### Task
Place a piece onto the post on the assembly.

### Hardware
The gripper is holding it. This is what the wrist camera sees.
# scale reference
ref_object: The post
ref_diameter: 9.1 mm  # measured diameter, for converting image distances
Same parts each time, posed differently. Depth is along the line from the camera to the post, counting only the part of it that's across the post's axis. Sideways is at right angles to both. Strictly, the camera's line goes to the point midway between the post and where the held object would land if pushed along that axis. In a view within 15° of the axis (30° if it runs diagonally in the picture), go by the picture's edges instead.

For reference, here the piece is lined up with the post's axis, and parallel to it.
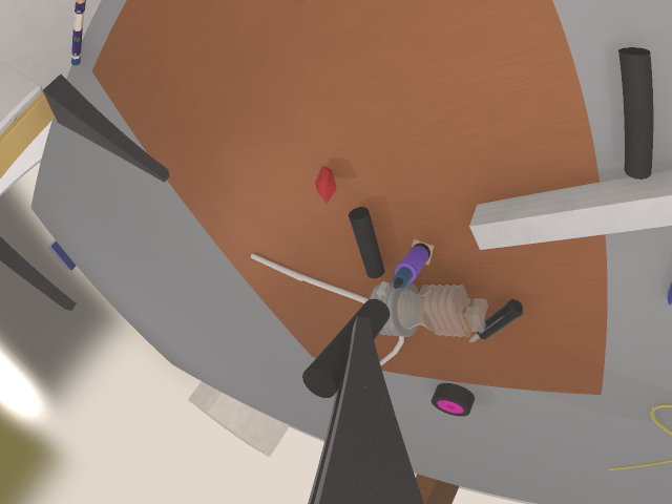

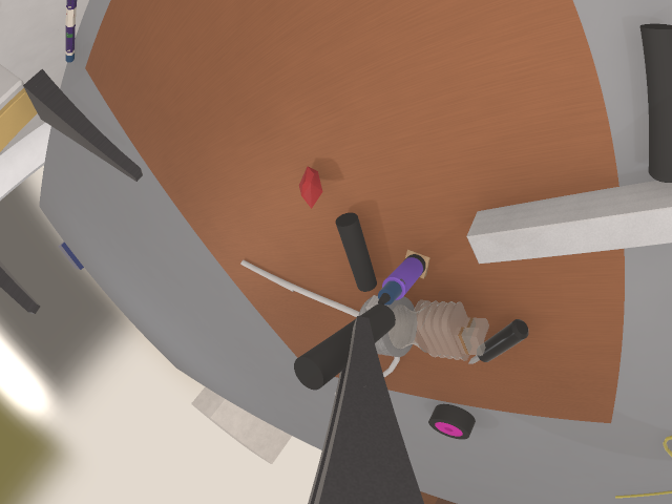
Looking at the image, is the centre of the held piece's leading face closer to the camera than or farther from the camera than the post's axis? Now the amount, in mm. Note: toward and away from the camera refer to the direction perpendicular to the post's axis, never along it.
farther, 3.7 mm
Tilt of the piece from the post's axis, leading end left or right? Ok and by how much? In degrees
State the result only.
right, 7°
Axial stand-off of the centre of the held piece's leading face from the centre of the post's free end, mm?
2.0 mm

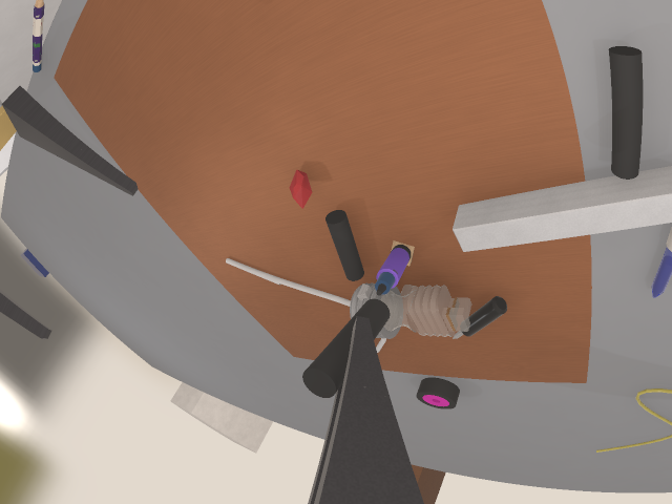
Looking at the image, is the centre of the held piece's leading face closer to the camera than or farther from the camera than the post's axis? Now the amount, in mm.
closer, 3.5 mm
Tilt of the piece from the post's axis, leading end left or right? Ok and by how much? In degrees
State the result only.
right, 5°
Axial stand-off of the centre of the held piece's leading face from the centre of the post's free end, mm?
19.0 mm

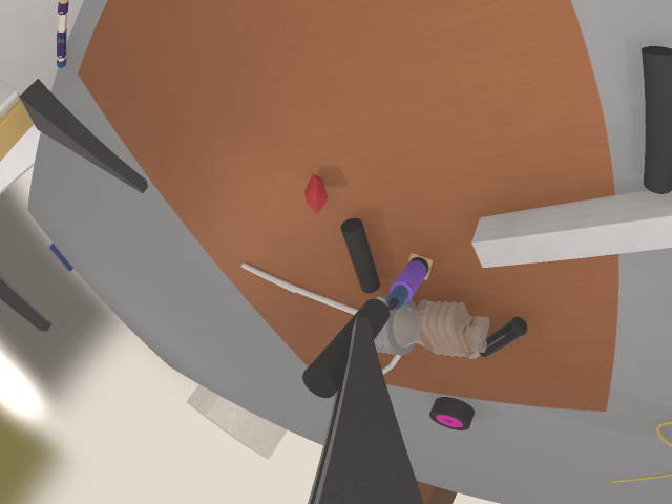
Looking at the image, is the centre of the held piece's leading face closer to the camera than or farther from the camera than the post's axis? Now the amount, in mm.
0.0 mm
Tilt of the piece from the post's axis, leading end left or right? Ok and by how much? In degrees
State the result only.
0°
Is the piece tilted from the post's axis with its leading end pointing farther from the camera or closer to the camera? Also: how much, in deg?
0°
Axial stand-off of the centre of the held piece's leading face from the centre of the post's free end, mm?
8.8 mm

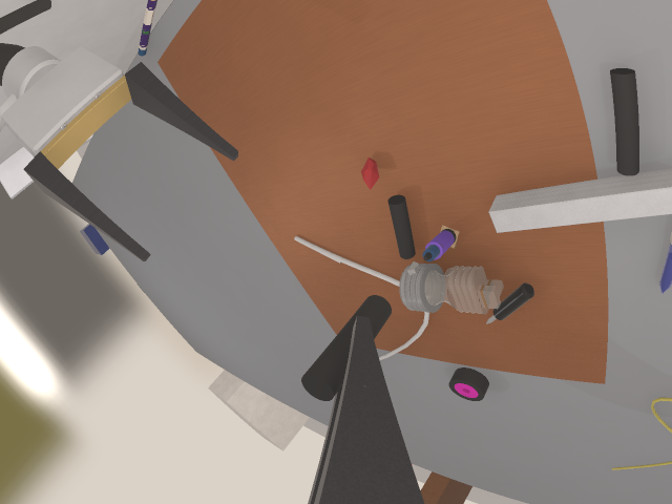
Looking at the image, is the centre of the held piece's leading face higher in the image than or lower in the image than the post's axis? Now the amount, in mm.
higher, 1.3 mm
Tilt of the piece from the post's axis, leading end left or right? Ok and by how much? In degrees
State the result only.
left, 4°
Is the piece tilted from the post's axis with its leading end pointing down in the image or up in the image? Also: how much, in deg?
up, 7°
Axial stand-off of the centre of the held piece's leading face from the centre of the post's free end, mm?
70.9 mm

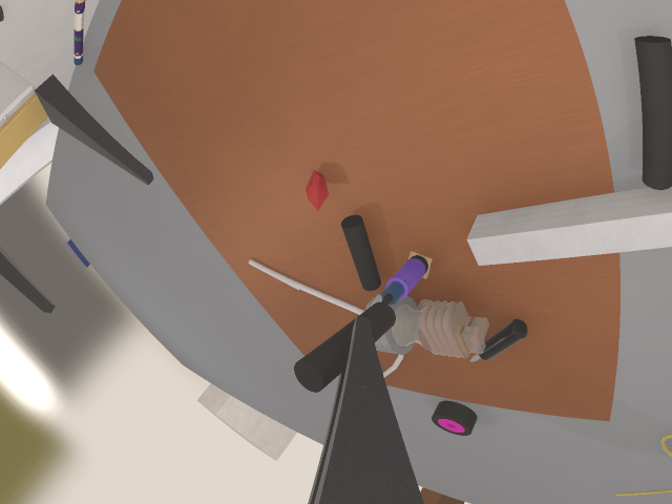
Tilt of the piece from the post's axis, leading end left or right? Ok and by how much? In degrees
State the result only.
right, 5°
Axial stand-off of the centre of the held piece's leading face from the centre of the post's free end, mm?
8.5 mm
